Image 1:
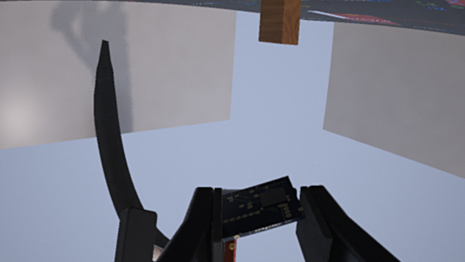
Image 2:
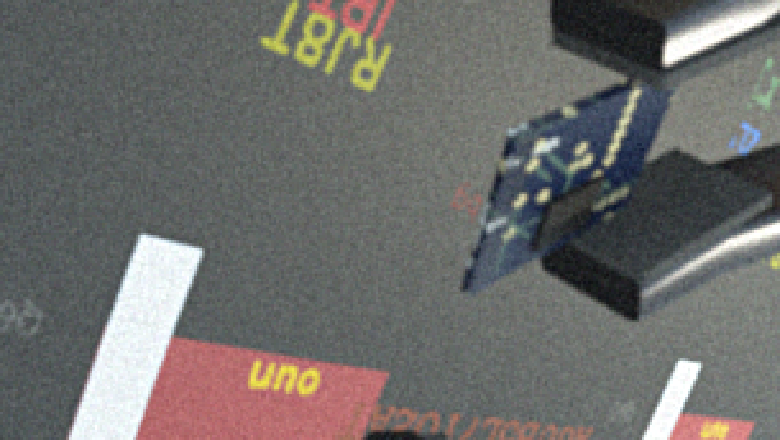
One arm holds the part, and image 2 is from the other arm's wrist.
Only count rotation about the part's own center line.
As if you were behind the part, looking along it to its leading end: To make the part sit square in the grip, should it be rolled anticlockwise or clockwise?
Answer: clockwise
